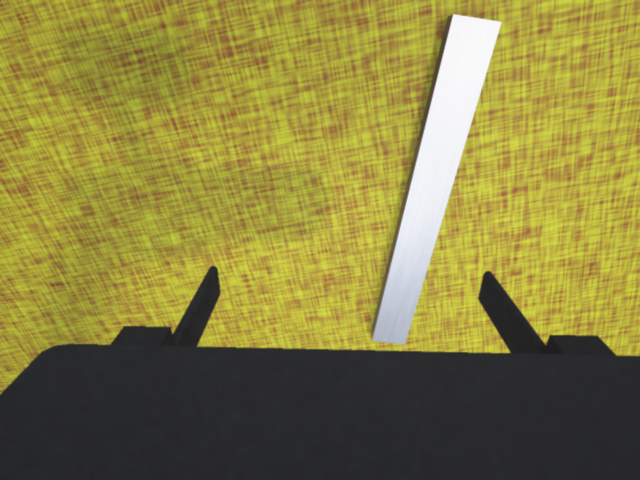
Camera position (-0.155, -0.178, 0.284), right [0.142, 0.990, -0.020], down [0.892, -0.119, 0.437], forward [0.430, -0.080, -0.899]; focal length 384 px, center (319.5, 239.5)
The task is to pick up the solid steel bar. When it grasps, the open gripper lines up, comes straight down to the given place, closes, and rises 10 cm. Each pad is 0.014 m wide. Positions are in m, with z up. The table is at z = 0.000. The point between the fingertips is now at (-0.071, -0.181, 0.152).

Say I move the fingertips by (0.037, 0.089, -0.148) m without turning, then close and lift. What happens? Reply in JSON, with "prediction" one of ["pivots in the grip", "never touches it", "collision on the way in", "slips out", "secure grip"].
{"prediction": "secure grip"}

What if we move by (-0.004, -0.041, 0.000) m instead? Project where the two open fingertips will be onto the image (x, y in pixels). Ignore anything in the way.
(119, 283) and (376, 288)

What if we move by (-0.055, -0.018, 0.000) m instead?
(129, 153) and (431, 158)

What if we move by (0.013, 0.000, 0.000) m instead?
(227, 306) and (478, 311)

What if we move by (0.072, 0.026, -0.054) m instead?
(314, 328) and (488, 332)
